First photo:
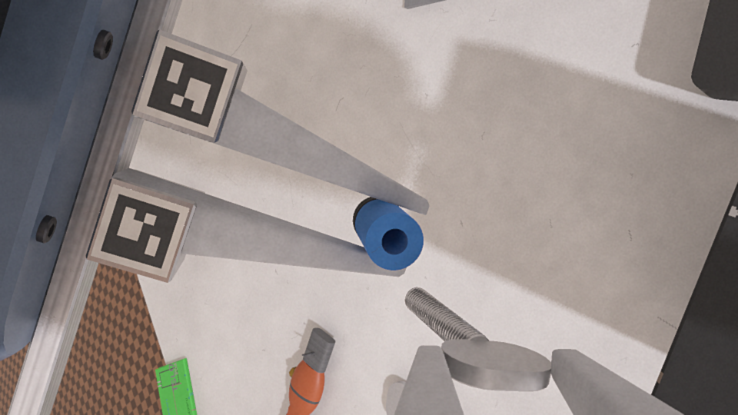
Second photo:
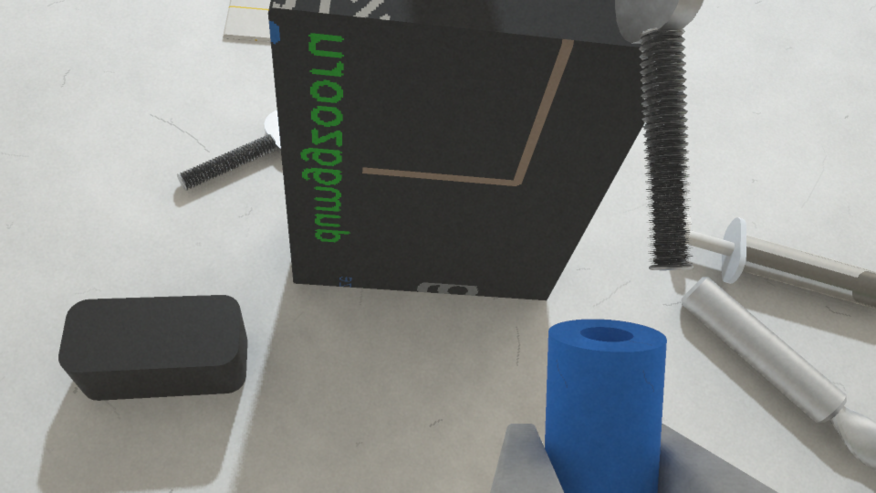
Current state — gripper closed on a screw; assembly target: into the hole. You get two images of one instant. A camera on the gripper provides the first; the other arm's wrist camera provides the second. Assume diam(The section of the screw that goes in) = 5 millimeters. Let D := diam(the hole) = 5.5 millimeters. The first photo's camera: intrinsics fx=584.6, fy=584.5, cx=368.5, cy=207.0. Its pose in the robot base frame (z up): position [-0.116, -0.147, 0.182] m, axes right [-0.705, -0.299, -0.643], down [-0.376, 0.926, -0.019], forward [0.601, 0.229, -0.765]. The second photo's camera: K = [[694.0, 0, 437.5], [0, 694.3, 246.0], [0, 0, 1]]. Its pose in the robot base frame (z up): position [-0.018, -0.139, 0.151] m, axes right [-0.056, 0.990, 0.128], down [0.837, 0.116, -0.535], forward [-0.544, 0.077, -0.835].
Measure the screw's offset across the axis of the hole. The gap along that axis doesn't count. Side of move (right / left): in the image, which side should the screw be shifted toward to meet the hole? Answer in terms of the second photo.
Left
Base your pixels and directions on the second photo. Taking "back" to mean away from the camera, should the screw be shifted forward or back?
forward
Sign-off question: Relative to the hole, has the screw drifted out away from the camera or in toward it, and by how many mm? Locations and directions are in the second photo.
Out away from the camera, 8.9 mm
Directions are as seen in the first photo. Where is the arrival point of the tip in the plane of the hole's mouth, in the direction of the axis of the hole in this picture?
(410, 290)
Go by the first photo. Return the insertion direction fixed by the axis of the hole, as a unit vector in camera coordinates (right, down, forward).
[-0.13, -0.15, 0.98]
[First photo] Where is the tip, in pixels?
(416, 298)
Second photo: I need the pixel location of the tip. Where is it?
(670, 269)
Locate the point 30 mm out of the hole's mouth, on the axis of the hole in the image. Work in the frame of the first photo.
(428, 283)
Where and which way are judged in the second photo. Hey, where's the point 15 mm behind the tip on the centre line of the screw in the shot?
(665, 135)
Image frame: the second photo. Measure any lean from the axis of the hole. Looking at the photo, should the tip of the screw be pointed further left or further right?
It should be pointed further left.
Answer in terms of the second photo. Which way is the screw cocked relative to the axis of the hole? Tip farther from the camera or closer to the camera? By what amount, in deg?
7° closer
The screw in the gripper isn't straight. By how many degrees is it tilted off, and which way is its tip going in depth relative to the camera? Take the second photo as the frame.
7°, tip toward the camera
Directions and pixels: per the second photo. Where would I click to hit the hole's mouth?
(606, 334)
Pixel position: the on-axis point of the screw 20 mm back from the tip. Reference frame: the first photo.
(459, 334)
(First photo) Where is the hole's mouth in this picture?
(394, 241)
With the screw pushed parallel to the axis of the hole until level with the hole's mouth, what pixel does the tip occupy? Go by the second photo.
(667, 317)
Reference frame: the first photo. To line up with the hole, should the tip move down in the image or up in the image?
up
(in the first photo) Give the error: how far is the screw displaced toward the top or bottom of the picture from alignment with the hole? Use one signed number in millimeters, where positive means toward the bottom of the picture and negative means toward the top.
+10.4 mm
